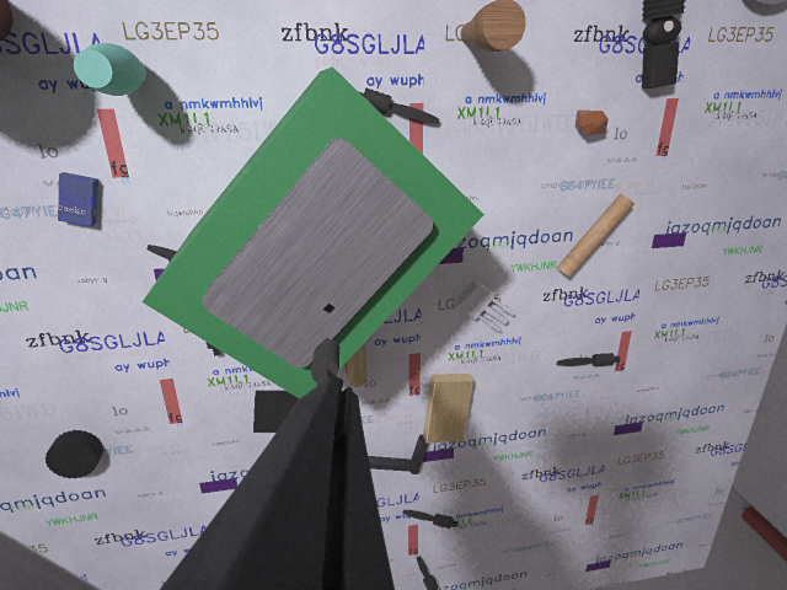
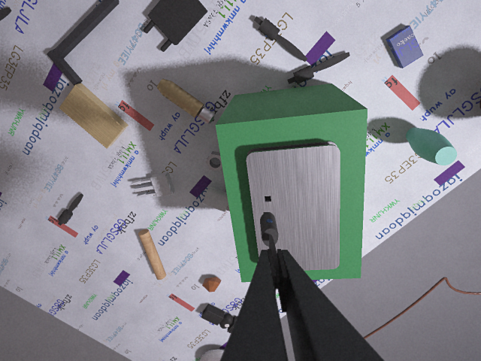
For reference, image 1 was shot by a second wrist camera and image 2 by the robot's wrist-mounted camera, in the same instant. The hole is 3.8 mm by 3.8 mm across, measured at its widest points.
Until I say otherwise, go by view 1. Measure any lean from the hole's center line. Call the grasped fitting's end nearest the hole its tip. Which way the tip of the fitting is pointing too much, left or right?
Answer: It points too much to the right.
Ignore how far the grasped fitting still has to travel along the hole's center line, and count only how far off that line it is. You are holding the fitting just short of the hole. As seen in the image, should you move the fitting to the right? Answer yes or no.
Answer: Yes
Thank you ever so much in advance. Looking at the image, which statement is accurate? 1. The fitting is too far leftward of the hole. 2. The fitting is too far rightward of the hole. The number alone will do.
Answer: 1
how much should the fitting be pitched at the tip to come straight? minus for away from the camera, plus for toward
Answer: +2.4°
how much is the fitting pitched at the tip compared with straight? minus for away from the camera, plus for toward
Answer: -2.4°
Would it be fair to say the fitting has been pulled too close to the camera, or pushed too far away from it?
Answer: pushed
